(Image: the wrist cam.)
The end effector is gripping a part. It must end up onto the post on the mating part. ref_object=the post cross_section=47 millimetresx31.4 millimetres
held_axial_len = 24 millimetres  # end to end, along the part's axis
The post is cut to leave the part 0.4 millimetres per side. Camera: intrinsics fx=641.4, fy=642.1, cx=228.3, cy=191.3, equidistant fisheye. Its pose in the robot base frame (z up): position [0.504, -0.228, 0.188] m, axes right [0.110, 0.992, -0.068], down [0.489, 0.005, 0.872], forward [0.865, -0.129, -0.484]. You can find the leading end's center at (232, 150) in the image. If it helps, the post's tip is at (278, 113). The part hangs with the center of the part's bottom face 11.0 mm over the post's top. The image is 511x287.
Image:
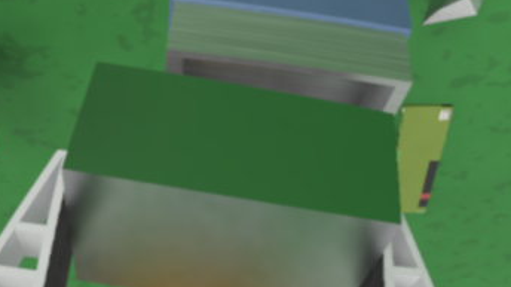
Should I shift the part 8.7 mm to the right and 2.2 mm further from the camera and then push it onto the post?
No. Swing the part's back end 6° further from the camera, pivoting on its leading end. Then make that move, and push it straight on.
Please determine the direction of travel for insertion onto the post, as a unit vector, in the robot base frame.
[0.00, 0.00, -1.00]
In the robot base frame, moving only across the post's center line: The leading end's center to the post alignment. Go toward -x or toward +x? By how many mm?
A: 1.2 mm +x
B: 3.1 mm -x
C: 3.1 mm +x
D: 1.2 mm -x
C
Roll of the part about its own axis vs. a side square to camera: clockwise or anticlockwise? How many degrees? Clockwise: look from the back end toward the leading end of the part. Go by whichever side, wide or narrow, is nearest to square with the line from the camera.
Clockwise, 4°
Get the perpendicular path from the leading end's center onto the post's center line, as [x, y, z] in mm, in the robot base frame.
[3.1, 8.5, 0.0]
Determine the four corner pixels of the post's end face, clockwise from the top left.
(166, 49), (412, 82), (366, 166), (162, 141)
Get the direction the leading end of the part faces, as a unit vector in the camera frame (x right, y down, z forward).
[0.10, -0.81, 0.58]
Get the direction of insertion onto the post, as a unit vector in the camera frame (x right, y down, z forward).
[0.07, -0.87, 0.48]
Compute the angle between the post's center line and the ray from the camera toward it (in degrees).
54°
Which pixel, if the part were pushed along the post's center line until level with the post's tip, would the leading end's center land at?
(235, 104)
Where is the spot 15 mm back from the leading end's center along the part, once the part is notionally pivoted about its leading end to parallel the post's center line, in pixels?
(226, 220)
